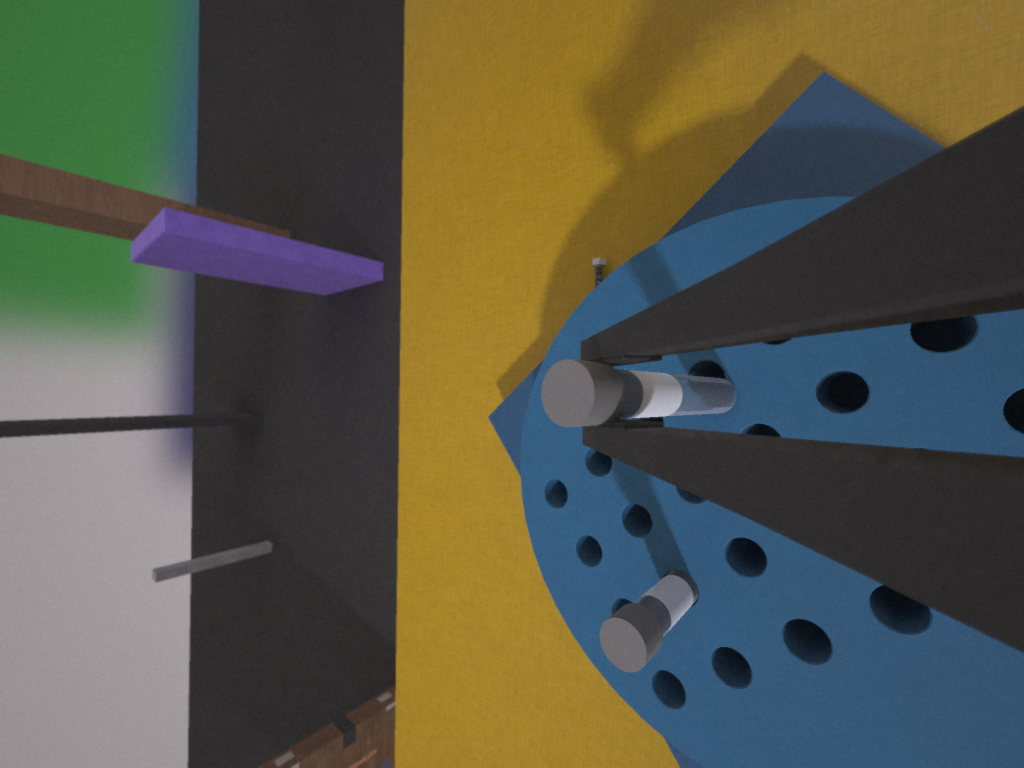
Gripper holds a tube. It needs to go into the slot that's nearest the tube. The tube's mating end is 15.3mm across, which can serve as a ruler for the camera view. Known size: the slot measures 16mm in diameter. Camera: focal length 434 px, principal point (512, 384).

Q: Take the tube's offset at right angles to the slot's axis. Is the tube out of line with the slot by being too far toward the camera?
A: Yes

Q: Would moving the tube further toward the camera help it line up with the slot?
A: No

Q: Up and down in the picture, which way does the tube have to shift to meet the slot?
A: Up

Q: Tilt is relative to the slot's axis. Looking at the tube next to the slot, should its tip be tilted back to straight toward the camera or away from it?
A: Its tip should be tilted back away from the camera.

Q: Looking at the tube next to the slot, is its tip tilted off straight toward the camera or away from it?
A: Its tip is tilted off toward the camera.
